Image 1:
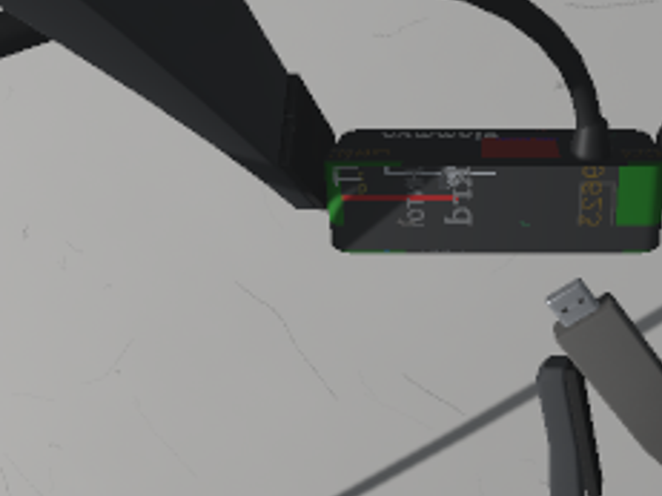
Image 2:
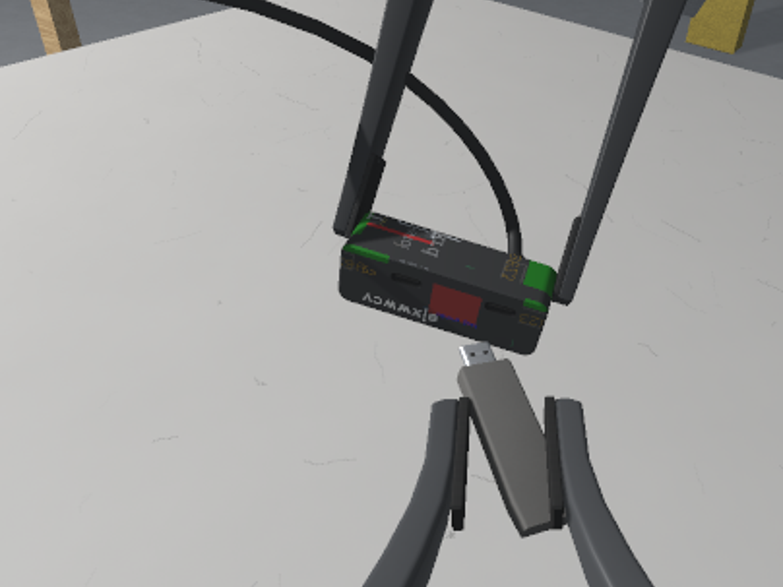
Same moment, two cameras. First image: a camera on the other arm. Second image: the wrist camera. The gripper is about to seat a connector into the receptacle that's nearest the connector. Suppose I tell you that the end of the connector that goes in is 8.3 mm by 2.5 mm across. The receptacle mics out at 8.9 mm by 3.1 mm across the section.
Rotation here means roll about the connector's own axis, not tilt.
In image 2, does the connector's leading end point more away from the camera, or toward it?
Away
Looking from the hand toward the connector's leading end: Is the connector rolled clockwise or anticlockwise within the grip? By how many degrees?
Clockwise, 14 degrees
